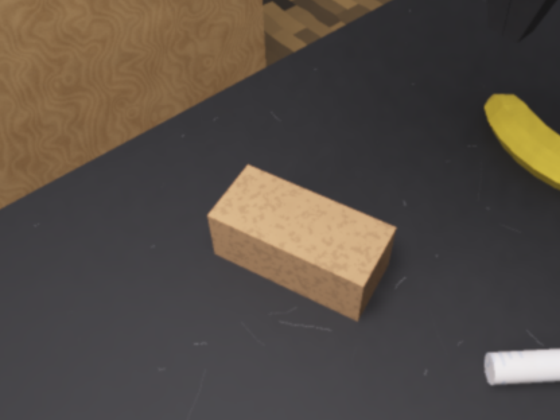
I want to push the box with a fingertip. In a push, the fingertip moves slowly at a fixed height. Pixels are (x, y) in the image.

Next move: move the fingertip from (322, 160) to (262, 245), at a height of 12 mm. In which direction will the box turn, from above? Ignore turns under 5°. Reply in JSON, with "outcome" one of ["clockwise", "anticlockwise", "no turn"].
{"outcome": "anticlockwise"}
